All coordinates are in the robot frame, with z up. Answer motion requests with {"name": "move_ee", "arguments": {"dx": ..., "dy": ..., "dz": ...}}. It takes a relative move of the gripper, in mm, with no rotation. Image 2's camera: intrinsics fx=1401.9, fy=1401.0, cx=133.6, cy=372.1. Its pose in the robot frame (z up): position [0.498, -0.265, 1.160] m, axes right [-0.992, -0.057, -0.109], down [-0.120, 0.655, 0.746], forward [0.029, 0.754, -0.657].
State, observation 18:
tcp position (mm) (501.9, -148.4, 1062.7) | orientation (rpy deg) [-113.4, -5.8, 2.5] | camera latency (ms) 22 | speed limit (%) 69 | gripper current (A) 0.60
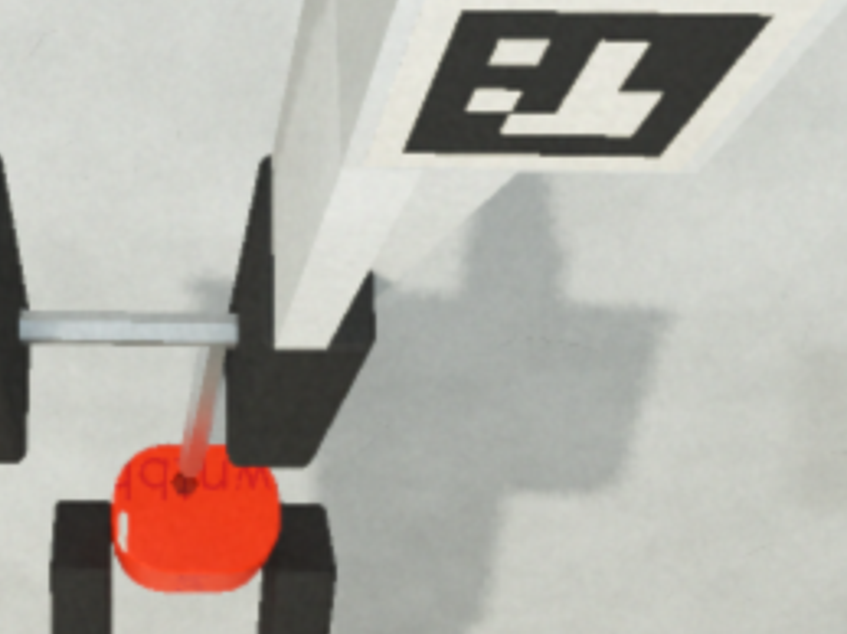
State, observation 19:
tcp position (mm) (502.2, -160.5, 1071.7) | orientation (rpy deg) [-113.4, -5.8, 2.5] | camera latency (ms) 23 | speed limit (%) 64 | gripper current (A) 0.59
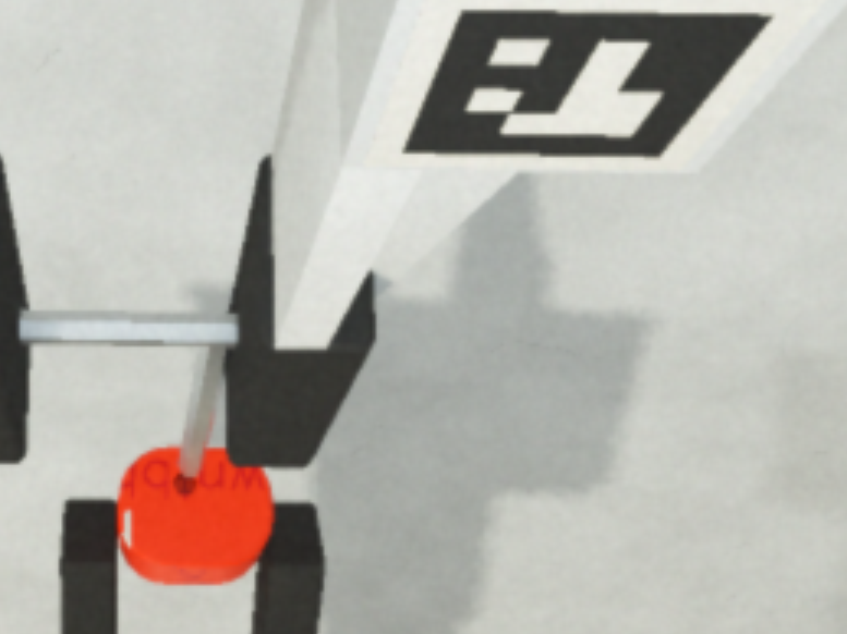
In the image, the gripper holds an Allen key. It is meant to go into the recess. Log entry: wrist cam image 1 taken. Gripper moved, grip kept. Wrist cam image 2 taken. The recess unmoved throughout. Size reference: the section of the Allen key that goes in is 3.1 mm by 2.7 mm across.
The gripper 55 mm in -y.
{"name": "move_ee", "arguments": {"dx": 0.0, "dy": -55.0, "dz": 0.0}}

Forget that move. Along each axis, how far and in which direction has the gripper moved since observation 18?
(0.3, -12.1, 9.0)
